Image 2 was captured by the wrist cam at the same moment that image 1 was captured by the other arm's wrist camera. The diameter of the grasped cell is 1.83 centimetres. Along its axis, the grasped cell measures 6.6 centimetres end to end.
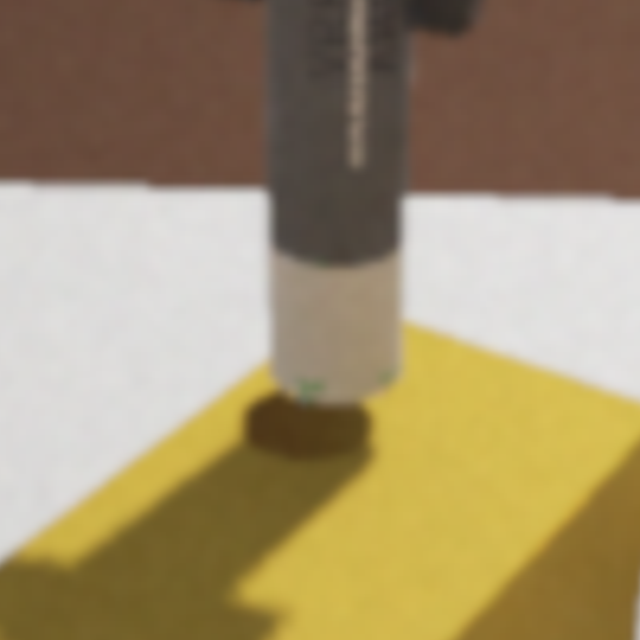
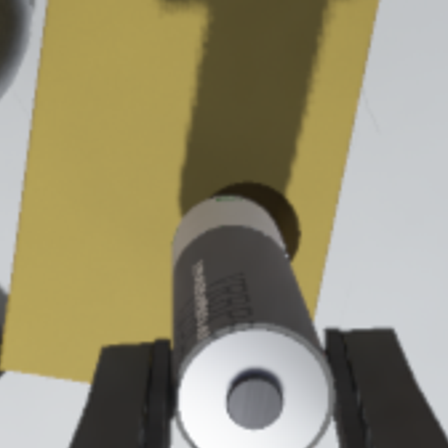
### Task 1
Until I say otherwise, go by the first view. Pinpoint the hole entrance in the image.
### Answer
(307, 422)

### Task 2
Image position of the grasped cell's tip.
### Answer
(335, 370)

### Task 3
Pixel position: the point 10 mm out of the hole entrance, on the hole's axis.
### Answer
(308, 360)

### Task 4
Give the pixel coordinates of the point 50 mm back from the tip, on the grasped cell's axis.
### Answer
(339, 21)

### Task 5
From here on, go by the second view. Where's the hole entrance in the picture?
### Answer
(247, 234)

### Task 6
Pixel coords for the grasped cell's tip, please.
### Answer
(226, 248)

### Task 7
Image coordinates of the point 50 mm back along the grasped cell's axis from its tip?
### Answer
(245, 352)

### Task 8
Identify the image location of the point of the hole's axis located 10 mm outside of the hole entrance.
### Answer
(249, 247)

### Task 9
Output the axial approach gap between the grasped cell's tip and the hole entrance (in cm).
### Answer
0.92 cm

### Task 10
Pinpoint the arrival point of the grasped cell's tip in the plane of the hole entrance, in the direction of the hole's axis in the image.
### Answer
(225, 236)

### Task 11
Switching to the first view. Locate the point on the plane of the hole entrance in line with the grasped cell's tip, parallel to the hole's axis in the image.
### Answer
(333, 427)

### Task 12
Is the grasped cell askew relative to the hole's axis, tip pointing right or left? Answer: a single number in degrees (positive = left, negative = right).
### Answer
-1.1

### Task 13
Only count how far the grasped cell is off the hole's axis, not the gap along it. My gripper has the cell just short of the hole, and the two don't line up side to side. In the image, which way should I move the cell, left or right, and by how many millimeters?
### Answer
Left, 3.7 mm

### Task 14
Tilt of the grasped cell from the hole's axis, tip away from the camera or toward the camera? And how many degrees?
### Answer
Toward, 1.7 degrees
